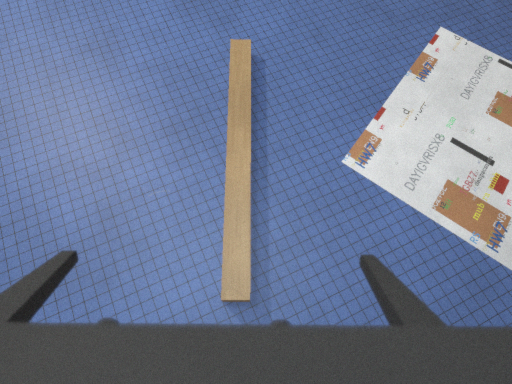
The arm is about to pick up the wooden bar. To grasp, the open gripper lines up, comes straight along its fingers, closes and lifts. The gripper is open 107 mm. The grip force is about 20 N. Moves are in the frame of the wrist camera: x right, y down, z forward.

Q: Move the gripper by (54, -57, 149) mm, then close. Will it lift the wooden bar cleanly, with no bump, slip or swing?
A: No
